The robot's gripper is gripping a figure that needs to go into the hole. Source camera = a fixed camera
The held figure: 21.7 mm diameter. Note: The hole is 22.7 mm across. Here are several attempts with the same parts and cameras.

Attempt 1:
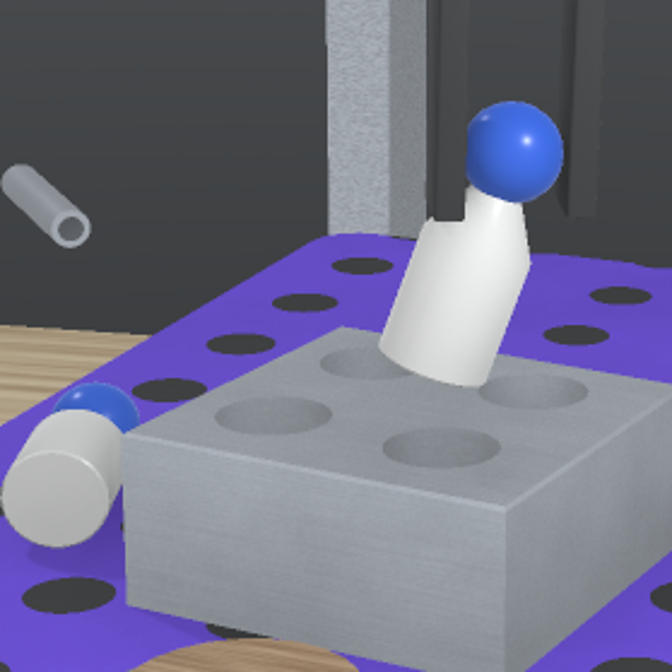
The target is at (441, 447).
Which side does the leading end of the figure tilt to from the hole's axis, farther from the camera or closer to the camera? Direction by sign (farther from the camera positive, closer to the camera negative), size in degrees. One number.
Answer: -2

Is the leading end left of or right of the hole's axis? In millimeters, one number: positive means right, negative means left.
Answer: -2.0

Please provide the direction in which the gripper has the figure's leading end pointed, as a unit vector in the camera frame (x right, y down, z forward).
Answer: [-0.38, 0.91, 0.18]

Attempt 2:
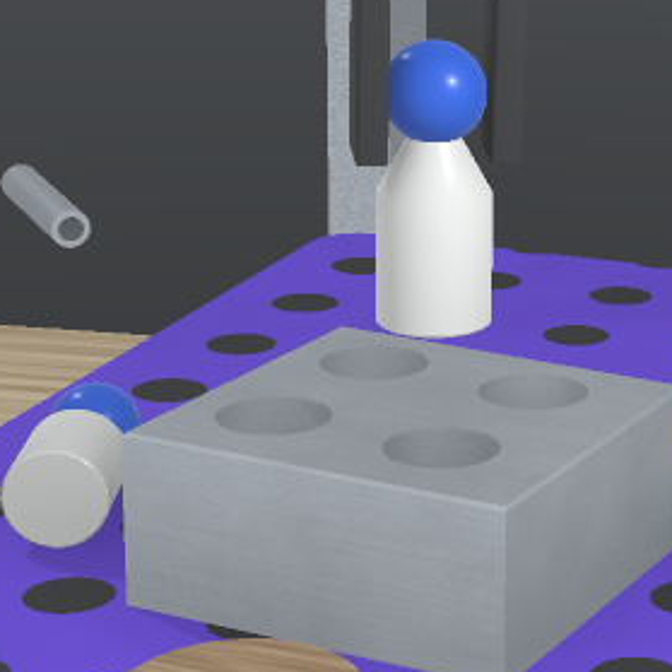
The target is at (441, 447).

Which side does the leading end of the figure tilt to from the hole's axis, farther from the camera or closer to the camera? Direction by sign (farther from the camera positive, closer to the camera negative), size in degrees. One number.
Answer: 0

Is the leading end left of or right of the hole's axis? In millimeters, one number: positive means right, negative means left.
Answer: -1.5

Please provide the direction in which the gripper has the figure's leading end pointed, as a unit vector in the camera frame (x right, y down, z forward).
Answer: [-0.06, 0.96, 0.29]

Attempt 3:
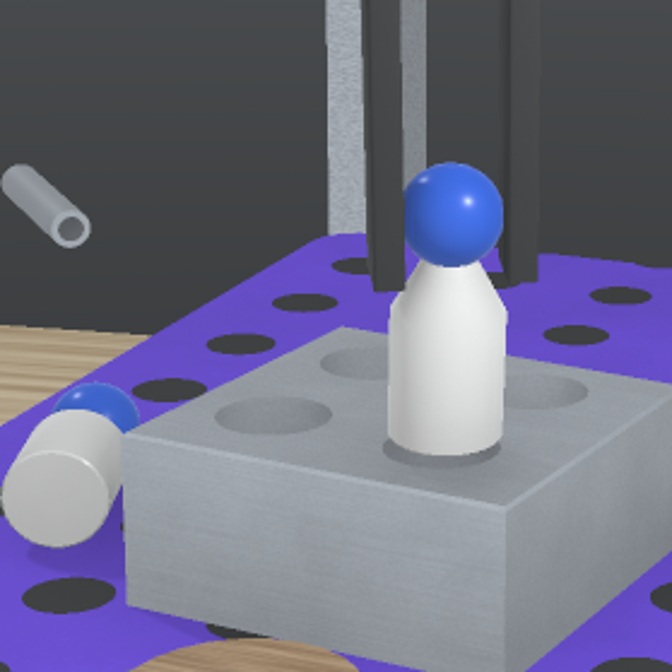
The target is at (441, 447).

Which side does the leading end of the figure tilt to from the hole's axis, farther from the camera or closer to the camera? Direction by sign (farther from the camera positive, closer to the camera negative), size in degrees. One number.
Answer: 5

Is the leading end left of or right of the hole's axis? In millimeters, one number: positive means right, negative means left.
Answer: 0.6

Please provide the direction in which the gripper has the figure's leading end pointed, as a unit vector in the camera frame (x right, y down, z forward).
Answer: [-0.09, 0.92, 0.37]

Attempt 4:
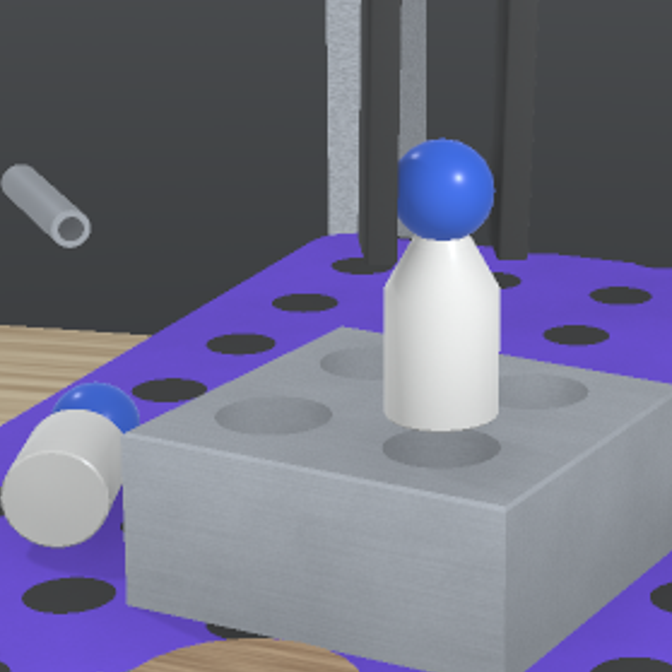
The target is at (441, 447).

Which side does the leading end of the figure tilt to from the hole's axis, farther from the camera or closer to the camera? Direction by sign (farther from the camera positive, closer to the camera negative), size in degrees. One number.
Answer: 0

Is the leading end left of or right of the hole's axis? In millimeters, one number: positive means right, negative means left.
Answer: 0.0

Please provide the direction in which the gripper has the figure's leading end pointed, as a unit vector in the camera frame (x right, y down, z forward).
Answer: [-0.06, 0.96, 0.29]

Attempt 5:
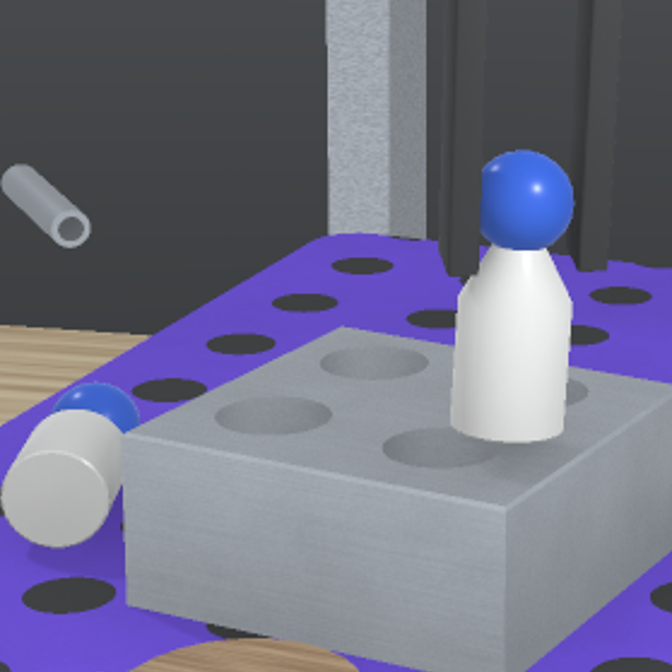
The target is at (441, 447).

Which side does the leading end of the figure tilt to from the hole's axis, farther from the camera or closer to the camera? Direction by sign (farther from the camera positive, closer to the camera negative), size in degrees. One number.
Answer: -3

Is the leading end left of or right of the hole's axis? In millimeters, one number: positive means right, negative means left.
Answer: 12.4

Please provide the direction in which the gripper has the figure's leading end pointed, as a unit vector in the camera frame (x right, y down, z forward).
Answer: [-0.10, 0.97, 0.23]

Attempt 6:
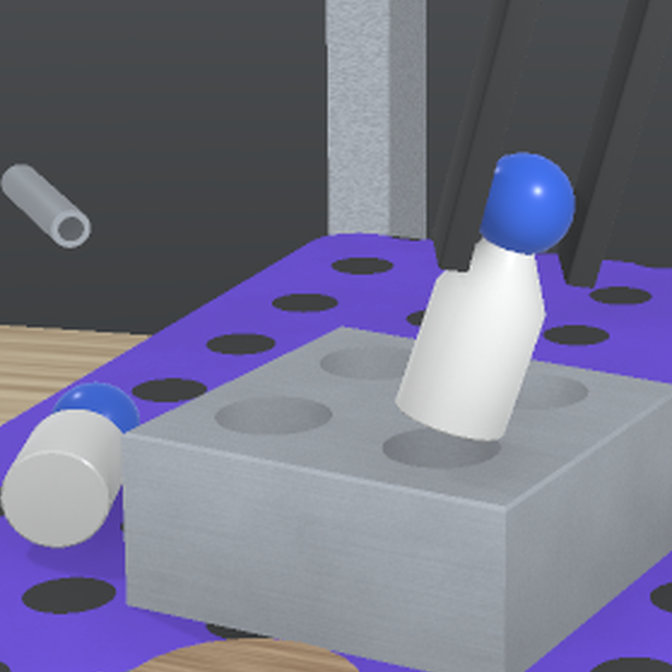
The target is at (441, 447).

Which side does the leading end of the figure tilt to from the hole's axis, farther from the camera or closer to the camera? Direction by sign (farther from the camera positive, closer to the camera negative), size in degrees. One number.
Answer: -3

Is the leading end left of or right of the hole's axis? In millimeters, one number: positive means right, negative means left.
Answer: 1.4

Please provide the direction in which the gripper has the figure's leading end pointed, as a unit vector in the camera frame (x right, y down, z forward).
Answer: [-0.35, 0.92, 0.17]

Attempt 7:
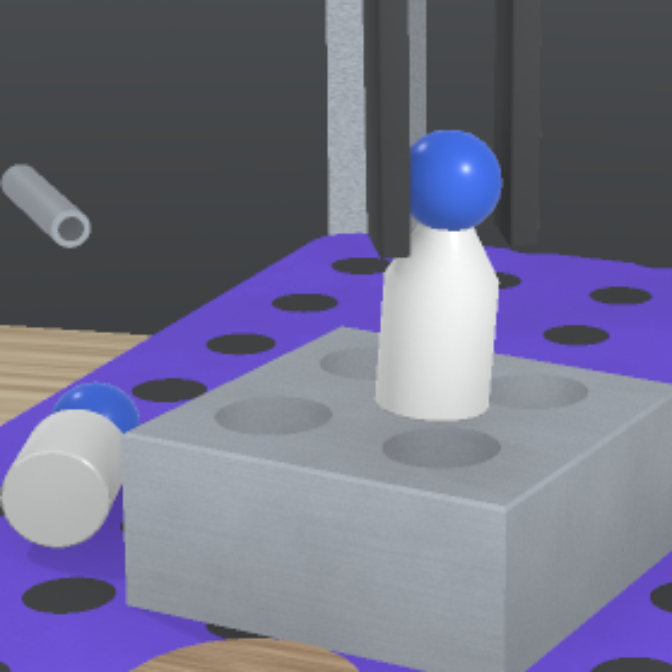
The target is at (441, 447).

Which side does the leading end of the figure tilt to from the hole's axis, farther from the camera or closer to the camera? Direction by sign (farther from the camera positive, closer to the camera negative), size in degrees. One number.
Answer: -1

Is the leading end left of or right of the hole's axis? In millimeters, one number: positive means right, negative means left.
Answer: -1.9

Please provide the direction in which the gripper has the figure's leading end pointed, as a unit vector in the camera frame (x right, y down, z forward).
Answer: [-0.13, 0.96, 0.27]

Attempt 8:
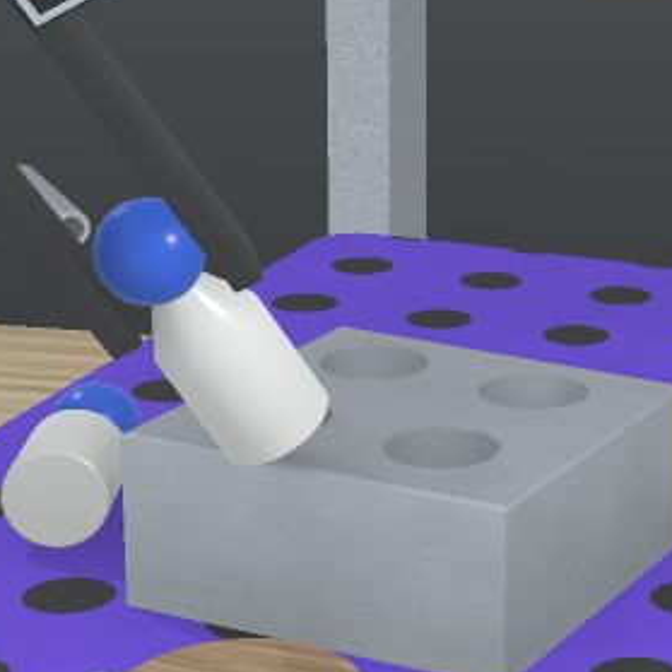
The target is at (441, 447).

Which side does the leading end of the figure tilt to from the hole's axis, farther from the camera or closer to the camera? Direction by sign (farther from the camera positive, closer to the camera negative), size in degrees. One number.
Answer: 16

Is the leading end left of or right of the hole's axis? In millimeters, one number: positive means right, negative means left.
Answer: -30.5

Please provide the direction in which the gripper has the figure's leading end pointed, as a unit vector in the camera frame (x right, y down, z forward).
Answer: [0.38, 0.73, 0.57]
